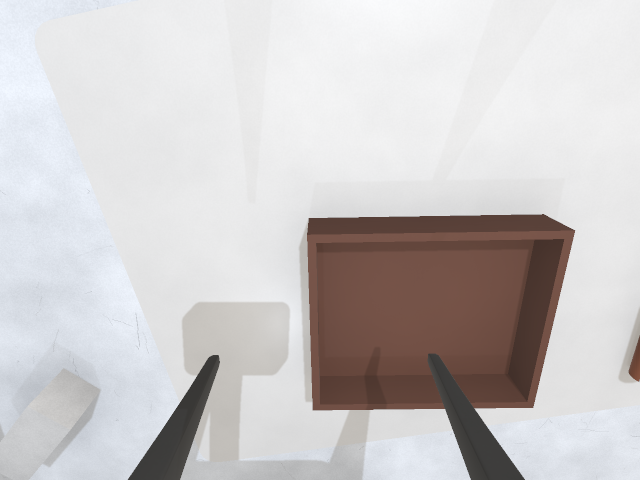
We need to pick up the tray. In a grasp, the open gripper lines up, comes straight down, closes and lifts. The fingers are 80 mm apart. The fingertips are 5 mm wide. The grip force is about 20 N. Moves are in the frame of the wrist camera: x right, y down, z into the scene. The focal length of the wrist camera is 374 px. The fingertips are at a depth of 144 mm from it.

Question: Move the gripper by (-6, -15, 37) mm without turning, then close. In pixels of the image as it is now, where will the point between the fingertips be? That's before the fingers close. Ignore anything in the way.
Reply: (311, 303)

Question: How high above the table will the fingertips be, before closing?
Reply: 25 mm

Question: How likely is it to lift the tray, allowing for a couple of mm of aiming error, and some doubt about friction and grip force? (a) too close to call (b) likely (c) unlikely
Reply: a
